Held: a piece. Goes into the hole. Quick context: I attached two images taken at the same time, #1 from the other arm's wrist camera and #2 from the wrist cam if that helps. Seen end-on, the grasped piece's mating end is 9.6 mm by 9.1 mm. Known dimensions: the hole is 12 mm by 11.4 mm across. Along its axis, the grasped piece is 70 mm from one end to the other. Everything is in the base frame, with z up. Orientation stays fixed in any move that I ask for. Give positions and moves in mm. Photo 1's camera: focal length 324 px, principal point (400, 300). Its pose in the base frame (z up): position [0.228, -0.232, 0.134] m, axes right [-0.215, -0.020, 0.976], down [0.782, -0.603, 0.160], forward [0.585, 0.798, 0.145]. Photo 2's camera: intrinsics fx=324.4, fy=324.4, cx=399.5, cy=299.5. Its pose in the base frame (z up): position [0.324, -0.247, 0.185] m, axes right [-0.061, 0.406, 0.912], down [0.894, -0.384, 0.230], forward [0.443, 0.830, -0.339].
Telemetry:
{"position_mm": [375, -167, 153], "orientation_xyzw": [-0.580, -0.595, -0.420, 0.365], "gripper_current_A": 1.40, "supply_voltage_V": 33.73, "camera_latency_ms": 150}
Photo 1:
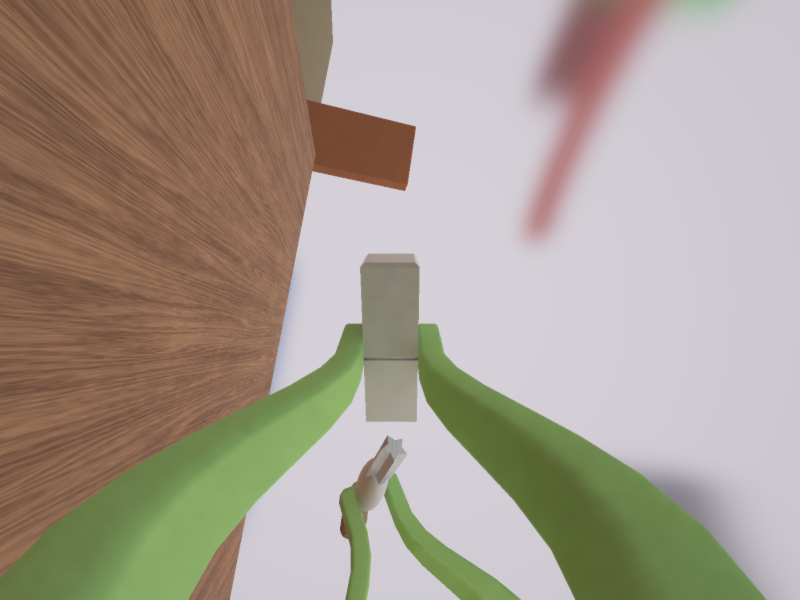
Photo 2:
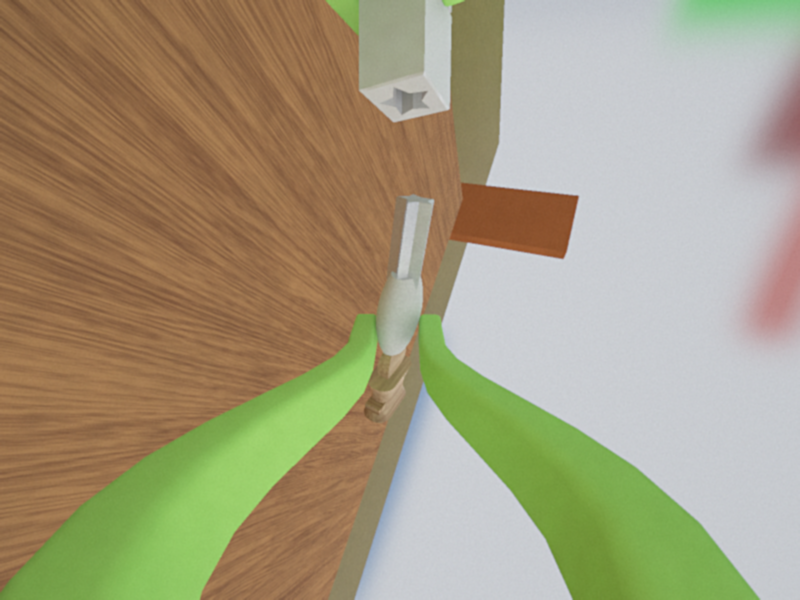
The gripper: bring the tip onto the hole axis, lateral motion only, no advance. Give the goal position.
[374, -171, 152]
